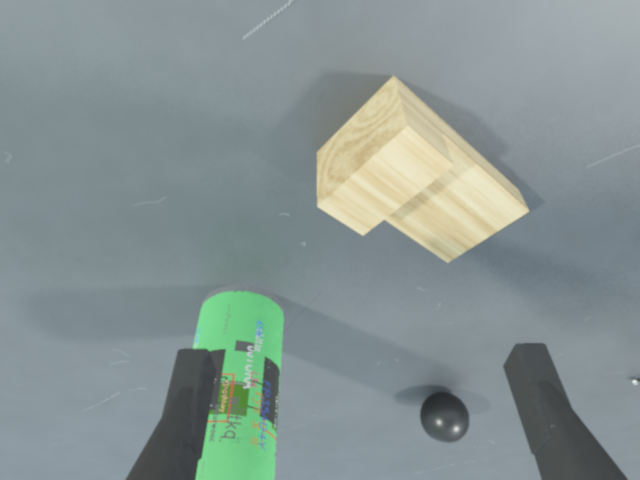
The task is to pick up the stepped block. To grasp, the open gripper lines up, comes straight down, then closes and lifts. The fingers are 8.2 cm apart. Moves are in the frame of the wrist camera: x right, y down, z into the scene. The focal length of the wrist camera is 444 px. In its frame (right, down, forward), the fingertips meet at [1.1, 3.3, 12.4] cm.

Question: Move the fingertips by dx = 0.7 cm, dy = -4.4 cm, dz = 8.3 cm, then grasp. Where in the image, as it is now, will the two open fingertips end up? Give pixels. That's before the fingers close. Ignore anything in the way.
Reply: [271, 216] and [447, 213]

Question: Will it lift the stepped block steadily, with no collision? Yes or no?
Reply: No

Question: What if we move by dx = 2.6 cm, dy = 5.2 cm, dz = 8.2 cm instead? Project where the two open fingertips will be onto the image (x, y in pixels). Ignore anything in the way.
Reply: [312, 424] and [490, 421]

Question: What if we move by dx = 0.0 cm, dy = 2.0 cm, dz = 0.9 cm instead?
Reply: [220, 418] and [494, 414]
